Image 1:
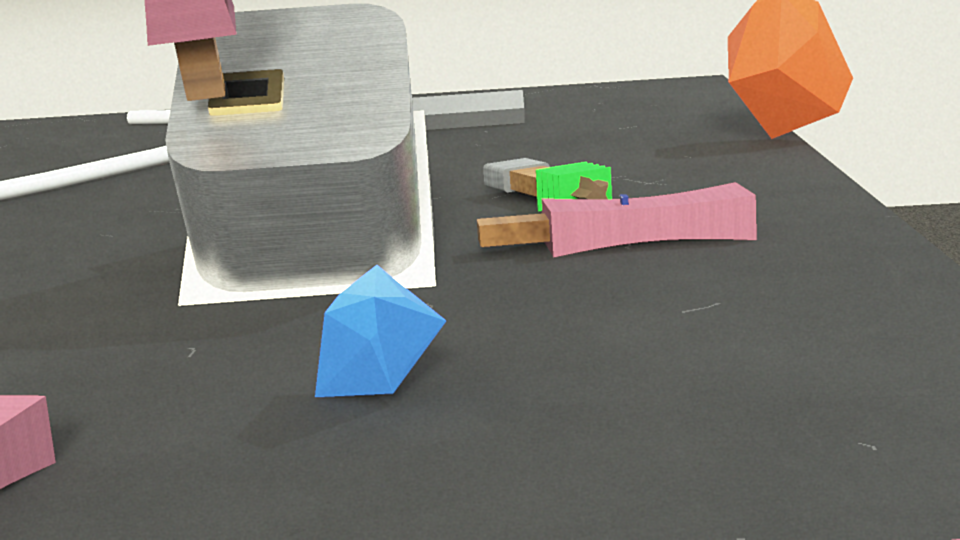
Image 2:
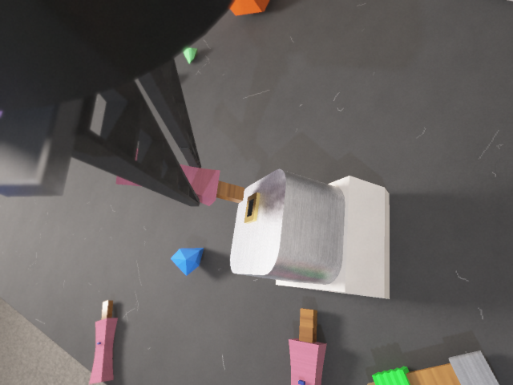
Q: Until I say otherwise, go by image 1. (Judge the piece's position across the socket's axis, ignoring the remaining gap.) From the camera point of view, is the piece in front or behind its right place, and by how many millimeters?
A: In front, 4.4 mm
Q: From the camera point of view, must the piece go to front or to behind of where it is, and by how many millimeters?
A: To behind, 4.4 mm
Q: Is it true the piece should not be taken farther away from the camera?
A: No
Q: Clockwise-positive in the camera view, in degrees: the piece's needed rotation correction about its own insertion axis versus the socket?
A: 6°
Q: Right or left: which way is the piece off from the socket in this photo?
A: It's off to the left.
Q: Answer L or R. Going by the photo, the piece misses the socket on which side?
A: L
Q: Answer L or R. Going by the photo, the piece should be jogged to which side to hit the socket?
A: R
